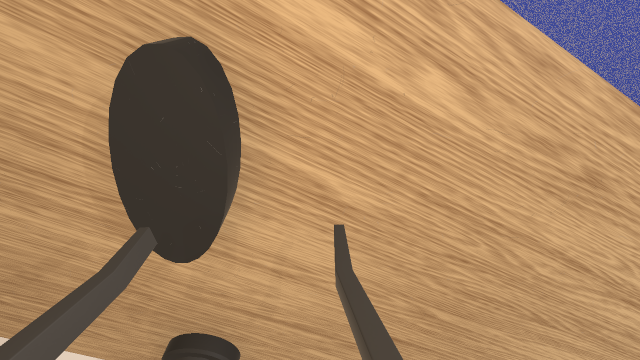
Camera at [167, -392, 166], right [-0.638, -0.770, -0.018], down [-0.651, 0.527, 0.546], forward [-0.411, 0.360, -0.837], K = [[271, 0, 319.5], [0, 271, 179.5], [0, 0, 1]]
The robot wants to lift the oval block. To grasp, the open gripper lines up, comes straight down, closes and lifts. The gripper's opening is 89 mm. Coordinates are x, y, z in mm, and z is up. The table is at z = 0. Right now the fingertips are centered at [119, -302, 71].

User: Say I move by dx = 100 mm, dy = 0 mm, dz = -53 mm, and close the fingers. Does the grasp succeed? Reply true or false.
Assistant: false

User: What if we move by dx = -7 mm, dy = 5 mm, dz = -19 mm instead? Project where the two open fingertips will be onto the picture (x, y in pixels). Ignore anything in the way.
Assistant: [177, 222] and [334, 220]

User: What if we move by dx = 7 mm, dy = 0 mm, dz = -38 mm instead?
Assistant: [176, 184] and [325, 181]
